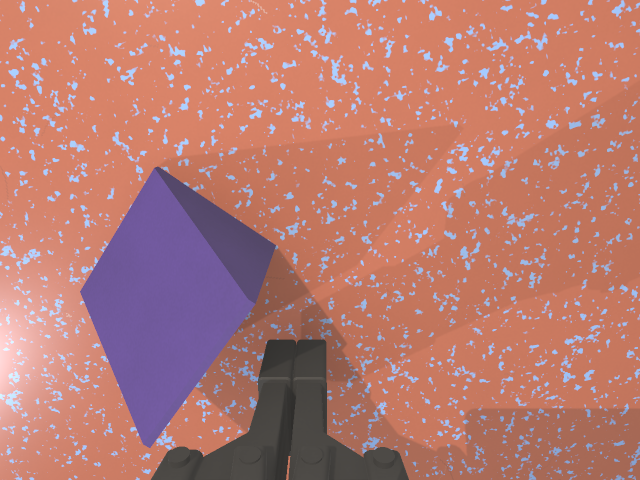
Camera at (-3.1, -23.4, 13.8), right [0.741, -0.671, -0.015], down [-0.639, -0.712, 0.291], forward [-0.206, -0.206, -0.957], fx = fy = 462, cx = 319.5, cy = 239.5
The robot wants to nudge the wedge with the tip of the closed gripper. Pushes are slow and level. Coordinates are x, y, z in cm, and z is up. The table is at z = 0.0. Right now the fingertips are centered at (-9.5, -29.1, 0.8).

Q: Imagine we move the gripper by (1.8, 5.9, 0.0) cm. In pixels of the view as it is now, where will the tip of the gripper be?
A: (203, 206)

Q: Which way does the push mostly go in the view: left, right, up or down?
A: up

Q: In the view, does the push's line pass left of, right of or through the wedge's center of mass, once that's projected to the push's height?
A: Right of it

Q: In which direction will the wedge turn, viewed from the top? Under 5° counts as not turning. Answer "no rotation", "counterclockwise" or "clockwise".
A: counterclockwise
